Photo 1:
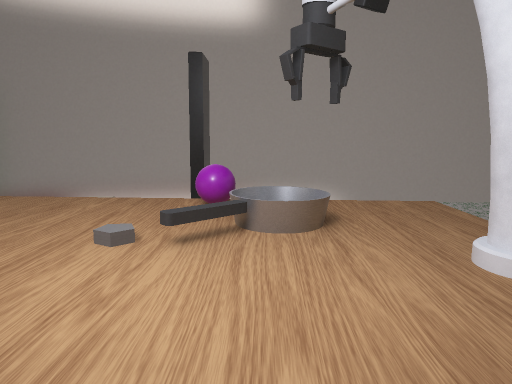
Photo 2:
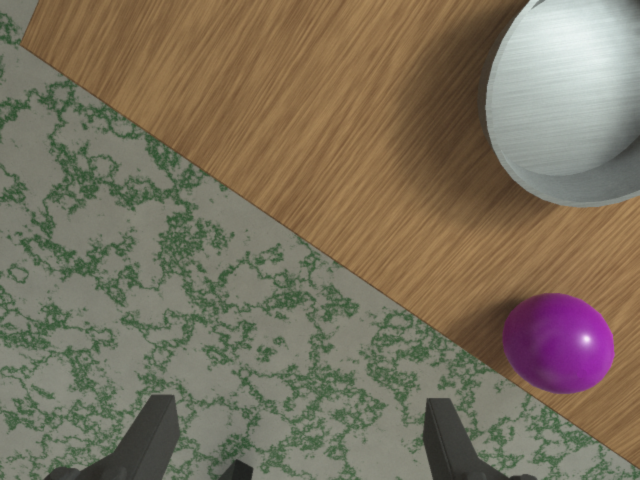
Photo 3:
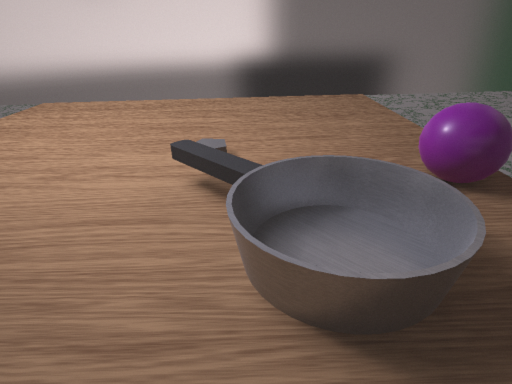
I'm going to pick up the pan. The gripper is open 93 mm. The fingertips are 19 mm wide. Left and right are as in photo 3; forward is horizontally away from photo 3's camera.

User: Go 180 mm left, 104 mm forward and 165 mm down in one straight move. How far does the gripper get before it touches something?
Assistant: About 238 mm
